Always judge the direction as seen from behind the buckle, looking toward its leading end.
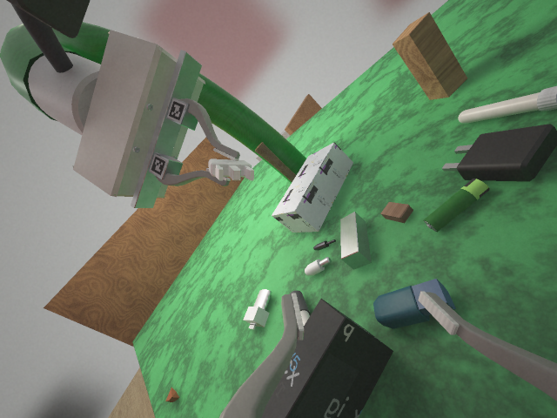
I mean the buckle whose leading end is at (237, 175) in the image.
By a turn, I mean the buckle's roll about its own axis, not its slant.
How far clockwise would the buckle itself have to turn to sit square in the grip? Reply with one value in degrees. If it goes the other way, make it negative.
-21
